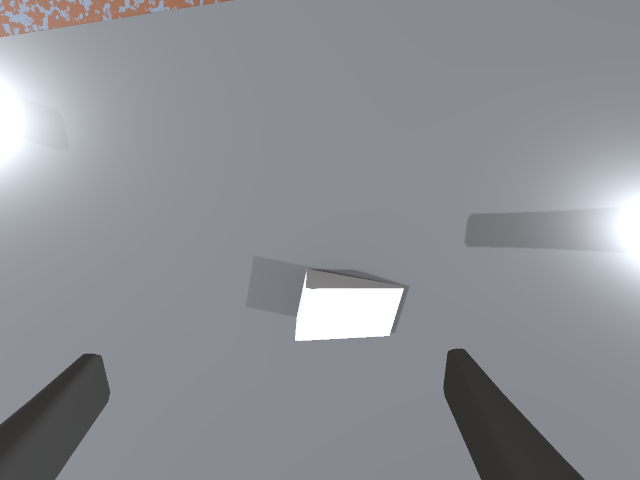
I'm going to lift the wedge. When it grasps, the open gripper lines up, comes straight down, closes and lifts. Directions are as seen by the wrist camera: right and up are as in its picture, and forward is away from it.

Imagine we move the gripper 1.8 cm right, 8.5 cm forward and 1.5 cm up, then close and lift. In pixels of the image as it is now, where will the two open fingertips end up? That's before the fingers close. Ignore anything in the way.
(247, 279) and (427, 276)

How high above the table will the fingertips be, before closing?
1.7 cm

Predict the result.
It slips out of the fingers as they lift.

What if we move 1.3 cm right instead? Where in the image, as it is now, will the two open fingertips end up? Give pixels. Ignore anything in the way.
(160, 374) and (498, 370)

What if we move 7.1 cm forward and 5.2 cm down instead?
(196, 443) and (392, 440)

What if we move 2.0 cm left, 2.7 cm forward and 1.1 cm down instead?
(89, 380) and (354, 376)

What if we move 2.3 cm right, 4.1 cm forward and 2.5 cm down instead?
(237, 408) and (476, 404)

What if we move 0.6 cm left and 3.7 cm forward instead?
(146, 337) and (392, 334)
